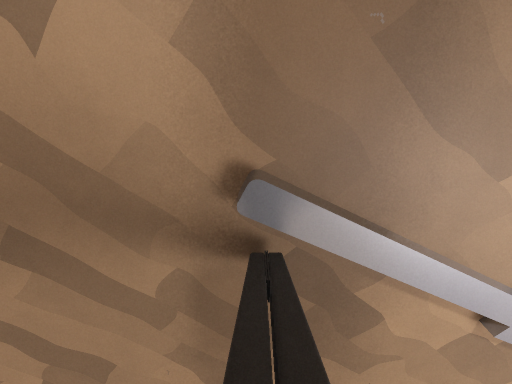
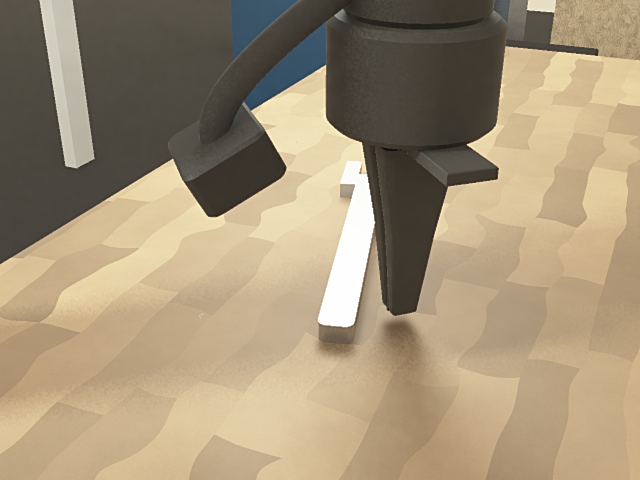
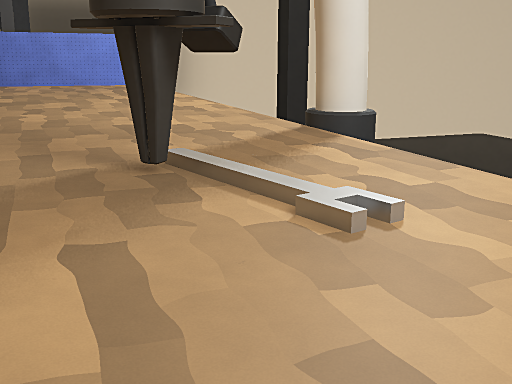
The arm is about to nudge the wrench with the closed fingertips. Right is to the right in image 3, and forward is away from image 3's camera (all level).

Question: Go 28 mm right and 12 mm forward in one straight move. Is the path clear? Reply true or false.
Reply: false
